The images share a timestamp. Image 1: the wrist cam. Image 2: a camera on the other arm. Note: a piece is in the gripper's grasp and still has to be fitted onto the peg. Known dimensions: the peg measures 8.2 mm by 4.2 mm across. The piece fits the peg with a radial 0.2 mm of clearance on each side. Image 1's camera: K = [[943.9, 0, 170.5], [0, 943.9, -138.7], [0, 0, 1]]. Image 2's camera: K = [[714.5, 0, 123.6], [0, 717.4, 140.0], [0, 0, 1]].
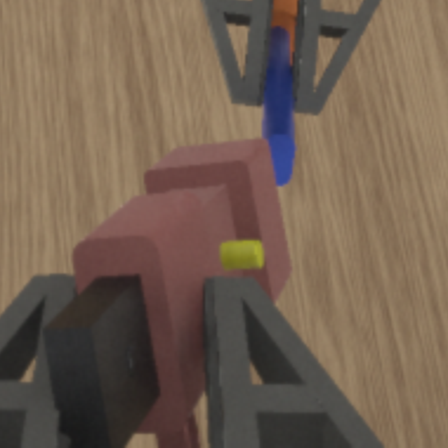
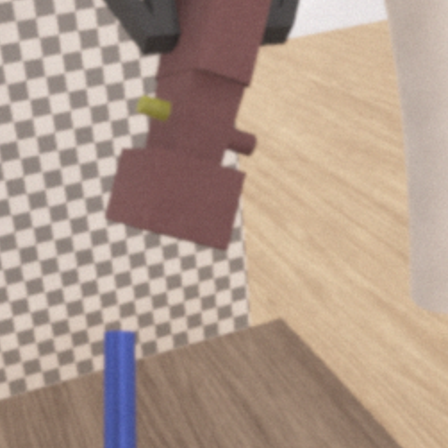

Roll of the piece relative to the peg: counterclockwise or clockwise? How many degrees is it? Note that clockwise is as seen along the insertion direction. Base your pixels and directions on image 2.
Counterclockwise, 19.9°
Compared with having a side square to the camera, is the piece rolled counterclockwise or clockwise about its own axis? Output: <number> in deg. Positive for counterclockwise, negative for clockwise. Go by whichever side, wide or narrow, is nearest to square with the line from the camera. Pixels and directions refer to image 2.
22.0
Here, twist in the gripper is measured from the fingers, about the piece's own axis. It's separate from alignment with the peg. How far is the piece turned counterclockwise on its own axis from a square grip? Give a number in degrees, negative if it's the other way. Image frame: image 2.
12.2
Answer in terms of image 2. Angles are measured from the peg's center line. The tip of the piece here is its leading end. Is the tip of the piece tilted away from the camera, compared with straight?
Yes
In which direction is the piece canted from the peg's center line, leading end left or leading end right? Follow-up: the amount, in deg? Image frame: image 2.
Left, 15.0°
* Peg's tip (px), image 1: x=278, y=160
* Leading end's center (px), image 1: x=231, y=209
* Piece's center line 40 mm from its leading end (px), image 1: x=107, y=359
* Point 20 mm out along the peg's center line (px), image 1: x=279, y=250
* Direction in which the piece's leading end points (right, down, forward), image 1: [0.32, 0.03, 0.95]
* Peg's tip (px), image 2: x=119, y=332
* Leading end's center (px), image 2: x=162, y=234
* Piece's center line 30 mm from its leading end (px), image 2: x=213, y=28
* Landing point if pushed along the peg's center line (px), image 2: x=164, y=332
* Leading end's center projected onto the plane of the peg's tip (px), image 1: x=235, y=154
